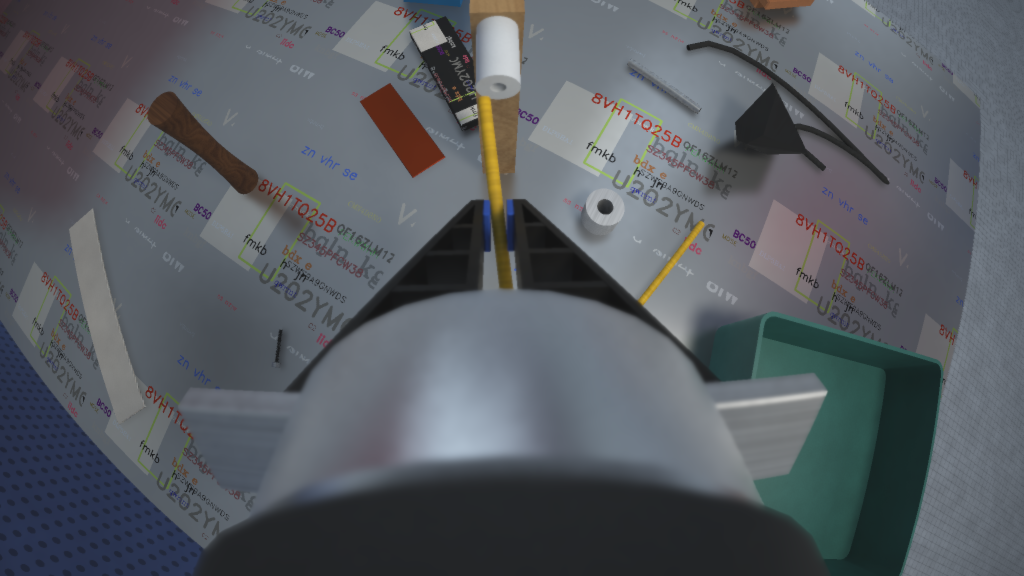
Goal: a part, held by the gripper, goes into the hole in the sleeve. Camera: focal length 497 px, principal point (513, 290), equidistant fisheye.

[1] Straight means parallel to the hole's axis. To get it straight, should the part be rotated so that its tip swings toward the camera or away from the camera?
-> Away from the camera
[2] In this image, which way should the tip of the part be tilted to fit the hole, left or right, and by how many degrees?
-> Right, 6 degrees
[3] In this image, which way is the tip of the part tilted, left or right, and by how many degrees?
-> Left, 6 degrees
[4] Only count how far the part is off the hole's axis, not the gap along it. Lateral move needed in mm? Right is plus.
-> 5 mm
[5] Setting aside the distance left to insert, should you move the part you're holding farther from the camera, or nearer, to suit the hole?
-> Nearer
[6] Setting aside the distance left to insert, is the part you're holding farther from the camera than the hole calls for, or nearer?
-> Farther
